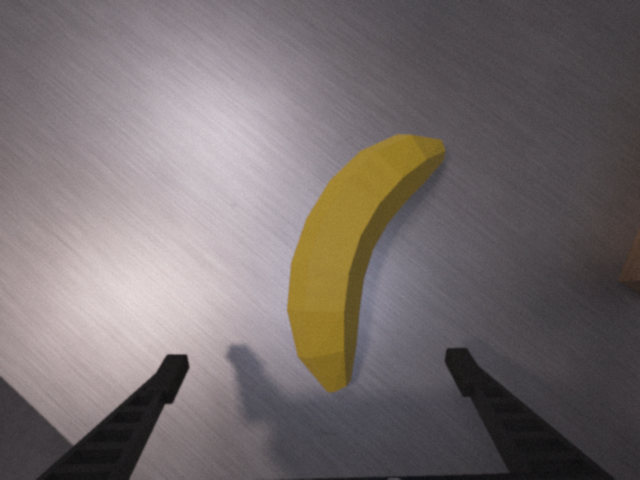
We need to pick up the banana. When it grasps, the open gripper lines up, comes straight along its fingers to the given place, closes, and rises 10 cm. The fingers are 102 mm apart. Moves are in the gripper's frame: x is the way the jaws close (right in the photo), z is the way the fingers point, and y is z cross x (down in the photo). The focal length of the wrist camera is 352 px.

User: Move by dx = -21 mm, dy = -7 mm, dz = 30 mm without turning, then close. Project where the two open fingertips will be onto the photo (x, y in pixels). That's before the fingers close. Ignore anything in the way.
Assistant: (162, 306) and (379, 302)

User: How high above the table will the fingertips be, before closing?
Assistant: 7 mm

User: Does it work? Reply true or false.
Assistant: true

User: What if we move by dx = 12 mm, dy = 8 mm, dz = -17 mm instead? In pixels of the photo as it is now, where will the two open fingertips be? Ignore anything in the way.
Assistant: (210, 409) and (491, 402)

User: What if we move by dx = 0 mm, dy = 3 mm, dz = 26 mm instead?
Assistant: (208, 329) and (425, 324)

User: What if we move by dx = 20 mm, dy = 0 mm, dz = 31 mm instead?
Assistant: (251, 316) and (462, 311)

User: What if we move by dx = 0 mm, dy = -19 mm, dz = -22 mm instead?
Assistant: (158, 359) and (474, 352)

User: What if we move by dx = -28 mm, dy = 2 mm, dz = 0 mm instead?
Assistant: (119, 367) and (374, 361)
